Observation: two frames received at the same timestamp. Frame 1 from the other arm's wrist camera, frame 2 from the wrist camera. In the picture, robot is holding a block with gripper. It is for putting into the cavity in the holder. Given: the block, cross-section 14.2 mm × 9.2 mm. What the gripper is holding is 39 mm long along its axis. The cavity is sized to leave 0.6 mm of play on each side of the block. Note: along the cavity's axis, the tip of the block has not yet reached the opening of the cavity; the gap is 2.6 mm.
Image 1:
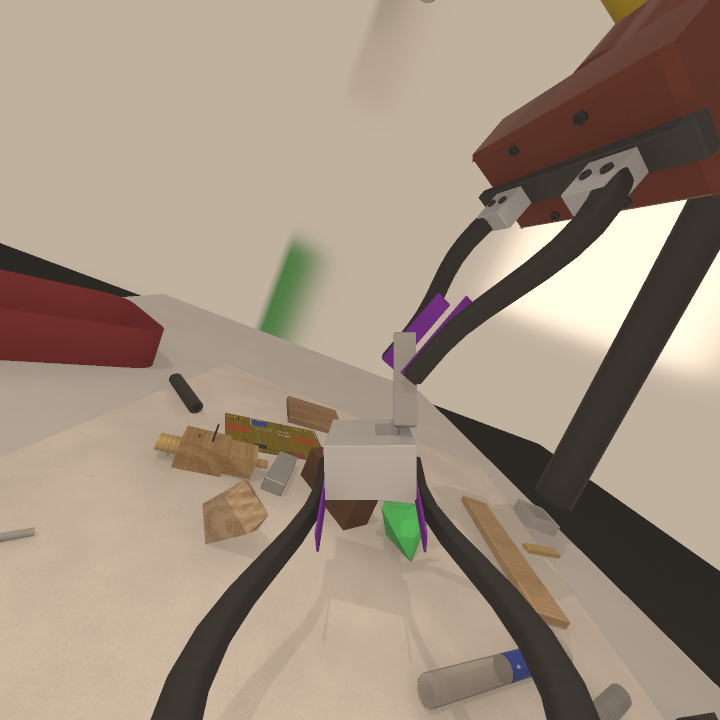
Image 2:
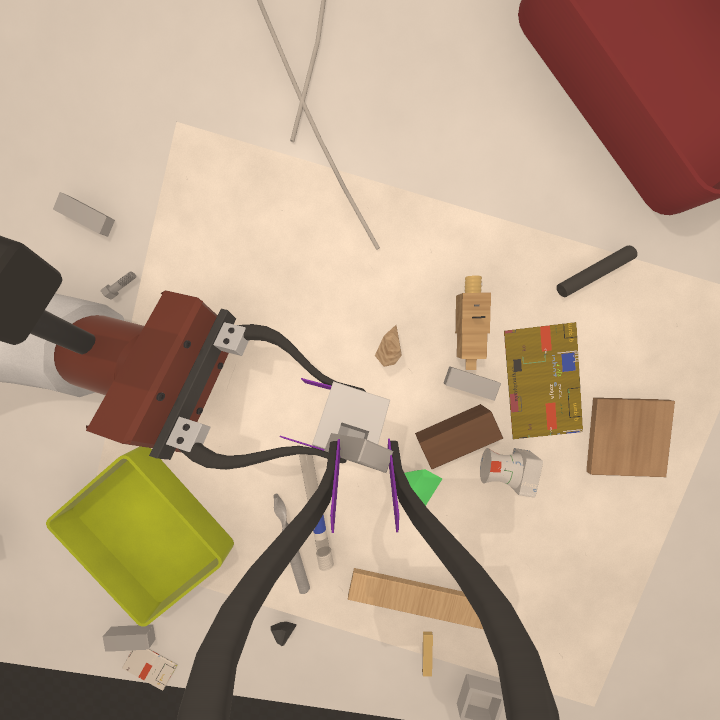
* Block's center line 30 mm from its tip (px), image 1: (404, 356)

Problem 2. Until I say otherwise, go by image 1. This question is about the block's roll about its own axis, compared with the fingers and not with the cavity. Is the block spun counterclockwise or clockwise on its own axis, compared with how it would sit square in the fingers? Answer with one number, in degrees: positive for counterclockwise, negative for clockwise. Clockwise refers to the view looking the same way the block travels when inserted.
-23.5
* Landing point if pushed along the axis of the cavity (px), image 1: (405, 432)
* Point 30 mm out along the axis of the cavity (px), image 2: (359, 432)
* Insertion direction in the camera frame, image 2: [-0.12, 0.29, 0.95]

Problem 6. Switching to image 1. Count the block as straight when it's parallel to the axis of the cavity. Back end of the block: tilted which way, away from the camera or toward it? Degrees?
Away from the camera, 20.7°
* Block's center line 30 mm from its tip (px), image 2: (366, 453)
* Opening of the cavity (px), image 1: (387, 428)

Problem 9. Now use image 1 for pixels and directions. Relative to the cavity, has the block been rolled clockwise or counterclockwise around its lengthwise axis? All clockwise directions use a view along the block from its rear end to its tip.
Clockwise
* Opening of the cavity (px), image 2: (352, 436)
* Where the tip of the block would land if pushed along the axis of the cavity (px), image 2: (338, 446)
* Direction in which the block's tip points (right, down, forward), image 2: [-0.44, 0.13, 0.89]
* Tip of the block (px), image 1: (405, 426)
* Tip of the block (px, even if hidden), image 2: (339, 446)
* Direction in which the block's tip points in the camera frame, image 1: [-0.02, 0.97, -0.23]

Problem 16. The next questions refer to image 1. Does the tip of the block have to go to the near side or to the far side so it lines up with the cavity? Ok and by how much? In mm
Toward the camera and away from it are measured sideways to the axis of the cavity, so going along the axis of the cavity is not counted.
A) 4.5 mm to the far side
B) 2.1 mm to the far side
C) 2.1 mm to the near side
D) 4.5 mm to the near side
A

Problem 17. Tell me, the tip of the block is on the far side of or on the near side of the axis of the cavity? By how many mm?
Near side, 4.5 mm

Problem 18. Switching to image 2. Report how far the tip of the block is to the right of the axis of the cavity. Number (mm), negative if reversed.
-7.0

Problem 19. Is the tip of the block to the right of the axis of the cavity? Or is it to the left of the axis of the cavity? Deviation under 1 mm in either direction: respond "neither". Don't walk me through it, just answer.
Left

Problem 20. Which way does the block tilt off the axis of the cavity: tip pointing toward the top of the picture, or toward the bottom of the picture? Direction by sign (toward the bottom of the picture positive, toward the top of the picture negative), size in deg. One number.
-7.2

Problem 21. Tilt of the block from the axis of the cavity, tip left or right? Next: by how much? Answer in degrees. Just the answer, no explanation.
Left, 19.3°
